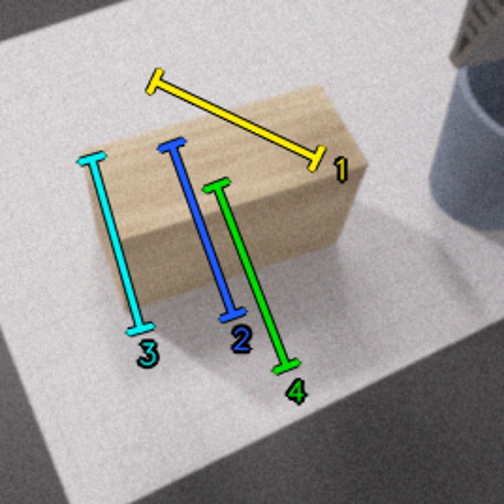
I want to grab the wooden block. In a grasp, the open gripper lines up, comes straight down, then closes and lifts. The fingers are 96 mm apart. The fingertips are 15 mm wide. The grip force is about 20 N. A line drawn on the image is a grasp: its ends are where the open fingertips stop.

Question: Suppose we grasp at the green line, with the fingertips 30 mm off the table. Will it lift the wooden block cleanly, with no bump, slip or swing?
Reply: No
